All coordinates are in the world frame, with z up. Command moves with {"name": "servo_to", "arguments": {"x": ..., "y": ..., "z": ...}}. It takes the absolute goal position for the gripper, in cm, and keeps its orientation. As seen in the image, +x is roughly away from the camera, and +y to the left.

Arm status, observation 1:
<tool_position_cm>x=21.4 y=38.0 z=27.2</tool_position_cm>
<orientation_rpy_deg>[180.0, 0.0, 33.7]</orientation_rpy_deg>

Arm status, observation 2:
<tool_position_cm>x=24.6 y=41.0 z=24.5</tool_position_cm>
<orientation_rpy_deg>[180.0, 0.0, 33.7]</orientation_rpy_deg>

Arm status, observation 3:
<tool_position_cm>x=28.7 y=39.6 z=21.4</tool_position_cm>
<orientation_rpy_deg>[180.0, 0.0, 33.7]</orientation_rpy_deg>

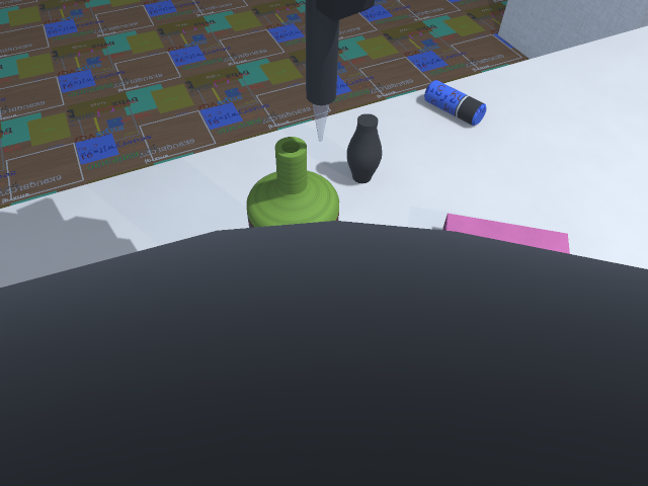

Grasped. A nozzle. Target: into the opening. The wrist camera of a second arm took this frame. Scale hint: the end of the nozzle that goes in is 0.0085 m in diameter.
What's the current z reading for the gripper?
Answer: 21.4 cm

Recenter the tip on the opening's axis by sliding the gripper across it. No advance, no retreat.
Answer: {"name": "servo_to", "arguments": {"x": 28.8, "y": 41.0, "z": 21.4}}

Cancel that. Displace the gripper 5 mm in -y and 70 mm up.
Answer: {"name": "servo_to", "arguments": {"x": 28.7, "y": 39.1, "z": 28.4}}
